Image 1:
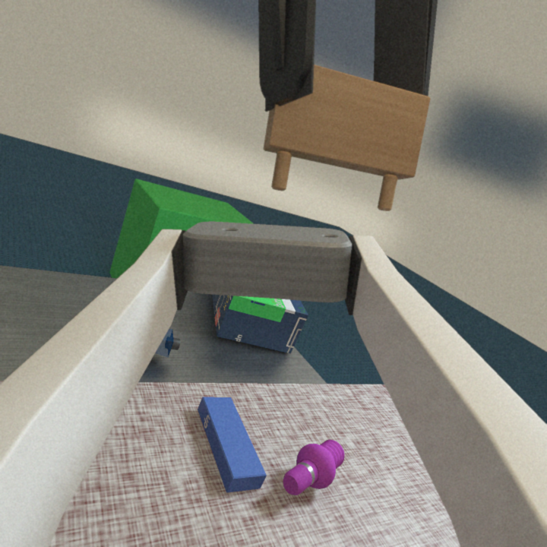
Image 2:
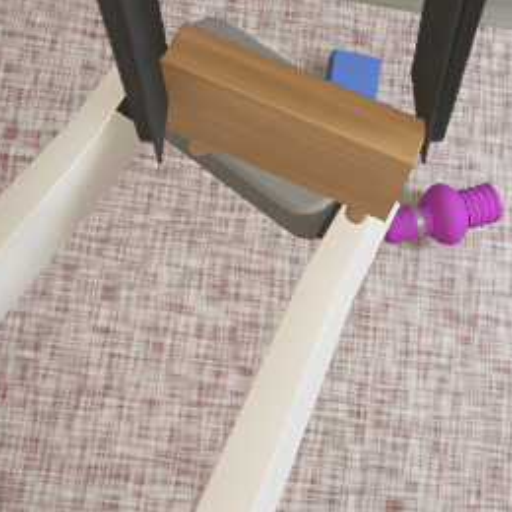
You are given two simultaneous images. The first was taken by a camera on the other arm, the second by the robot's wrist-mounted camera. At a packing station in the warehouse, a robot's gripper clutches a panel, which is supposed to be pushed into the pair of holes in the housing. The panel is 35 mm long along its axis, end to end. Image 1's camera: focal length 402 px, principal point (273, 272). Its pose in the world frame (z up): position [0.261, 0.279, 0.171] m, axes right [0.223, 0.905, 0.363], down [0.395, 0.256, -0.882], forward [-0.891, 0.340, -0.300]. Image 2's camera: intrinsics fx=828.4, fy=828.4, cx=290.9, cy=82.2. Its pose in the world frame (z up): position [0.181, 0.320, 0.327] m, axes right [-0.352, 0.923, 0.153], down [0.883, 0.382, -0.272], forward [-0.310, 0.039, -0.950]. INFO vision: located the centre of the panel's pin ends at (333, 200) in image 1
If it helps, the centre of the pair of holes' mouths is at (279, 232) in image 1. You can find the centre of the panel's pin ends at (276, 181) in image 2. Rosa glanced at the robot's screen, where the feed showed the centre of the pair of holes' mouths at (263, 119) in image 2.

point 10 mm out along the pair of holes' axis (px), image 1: (281, 203)
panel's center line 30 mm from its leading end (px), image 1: (351, 99)
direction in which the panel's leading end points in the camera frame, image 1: [-0.16, 0.98, 0.11]
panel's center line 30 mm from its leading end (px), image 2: (292, 105)
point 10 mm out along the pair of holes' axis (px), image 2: (258, 100)
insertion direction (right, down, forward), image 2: [0.09, 0.47, 0.88]
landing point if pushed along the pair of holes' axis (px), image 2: (282, 203)
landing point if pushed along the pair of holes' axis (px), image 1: (329, 243)
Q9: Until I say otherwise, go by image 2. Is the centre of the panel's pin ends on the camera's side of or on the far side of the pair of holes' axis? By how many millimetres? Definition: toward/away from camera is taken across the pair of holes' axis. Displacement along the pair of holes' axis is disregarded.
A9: camera's side, 20.9 mm
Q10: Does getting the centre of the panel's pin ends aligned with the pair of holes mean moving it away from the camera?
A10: yes
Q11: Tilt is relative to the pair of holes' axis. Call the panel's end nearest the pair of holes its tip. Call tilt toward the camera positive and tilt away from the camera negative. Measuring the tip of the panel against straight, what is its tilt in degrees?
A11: +2°
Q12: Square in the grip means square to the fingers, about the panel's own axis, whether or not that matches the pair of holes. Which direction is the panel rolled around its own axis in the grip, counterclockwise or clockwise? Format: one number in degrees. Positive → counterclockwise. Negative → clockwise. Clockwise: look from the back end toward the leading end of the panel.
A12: -23
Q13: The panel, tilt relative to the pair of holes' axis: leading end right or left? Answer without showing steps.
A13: left
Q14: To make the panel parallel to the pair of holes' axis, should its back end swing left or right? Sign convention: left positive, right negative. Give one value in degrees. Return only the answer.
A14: 12
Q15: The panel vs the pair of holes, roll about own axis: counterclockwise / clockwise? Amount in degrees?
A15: counterclockwise, 16°
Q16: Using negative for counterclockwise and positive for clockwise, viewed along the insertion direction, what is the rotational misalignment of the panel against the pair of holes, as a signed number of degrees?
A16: -16°
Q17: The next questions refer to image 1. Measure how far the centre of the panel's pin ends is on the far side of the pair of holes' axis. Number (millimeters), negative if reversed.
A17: -13.0
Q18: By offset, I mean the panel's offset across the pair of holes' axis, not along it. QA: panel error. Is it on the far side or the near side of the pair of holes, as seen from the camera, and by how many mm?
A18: Near side, 13.0 mm
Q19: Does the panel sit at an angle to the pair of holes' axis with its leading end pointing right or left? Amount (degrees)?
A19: left, 6°
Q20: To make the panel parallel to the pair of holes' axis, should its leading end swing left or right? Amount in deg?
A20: right, 6°
